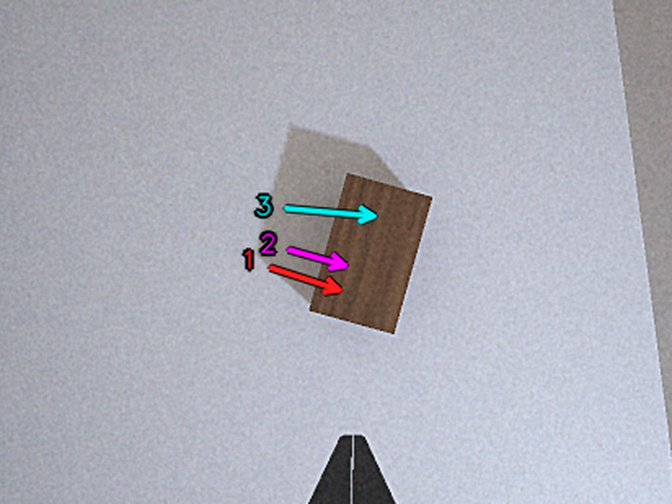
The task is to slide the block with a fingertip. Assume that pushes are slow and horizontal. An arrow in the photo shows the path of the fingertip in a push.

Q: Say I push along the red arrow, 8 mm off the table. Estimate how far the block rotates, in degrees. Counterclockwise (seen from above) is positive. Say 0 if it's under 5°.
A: 25
